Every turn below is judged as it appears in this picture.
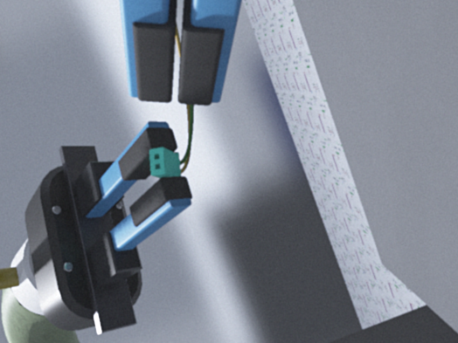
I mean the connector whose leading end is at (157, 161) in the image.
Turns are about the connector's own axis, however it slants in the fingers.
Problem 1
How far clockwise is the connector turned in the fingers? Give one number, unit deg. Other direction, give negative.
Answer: 13
